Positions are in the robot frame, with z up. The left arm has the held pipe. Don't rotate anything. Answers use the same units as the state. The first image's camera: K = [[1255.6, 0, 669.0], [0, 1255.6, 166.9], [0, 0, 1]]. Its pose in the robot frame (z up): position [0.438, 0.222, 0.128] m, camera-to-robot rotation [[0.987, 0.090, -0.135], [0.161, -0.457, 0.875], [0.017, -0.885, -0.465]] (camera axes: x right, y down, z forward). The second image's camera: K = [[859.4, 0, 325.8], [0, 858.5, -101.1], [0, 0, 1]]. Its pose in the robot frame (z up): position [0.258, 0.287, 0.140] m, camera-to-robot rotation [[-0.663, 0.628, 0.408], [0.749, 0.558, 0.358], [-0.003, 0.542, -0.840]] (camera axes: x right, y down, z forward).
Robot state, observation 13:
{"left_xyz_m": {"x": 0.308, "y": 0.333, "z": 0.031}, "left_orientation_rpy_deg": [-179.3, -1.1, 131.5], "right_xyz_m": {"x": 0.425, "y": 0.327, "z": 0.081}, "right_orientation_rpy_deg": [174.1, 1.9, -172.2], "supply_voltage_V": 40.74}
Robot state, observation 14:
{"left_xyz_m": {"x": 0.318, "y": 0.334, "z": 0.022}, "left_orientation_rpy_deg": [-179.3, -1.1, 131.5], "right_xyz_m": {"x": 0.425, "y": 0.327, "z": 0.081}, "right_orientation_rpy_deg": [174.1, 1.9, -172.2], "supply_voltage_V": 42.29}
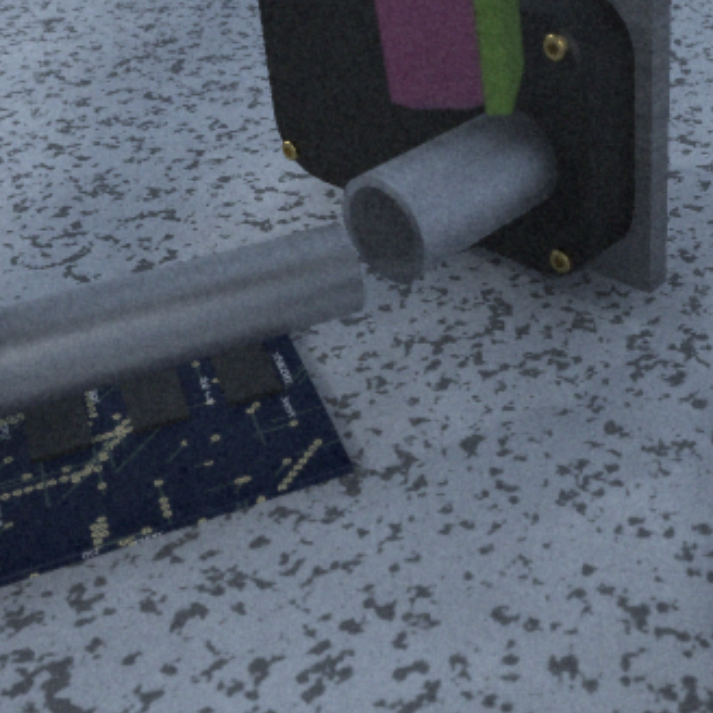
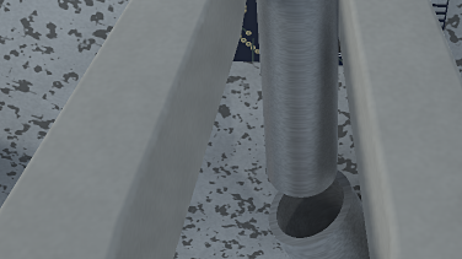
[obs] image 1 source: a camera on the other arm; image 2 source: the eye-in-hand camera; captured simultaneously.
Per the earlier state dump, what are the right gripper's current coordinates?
{"x": 0.425, "y": 0.327, "z": 0.081}
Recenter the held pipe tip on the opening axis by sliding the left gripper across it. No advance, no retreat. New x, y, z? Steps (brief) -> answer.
Now at {"x": 0.318, "y": 0.334, "z": 0.022}
Move by {"x": 0.001, "y": 0.000, "z": 0.004}
x: 0.318 + 0.001 = 0.319
y: 0.334 + 0.000 = 0.334
z: 0.022 + 0.004 = 0.026
Answer: {"x": 0.319, "y": 0.334, "z": 0.026}
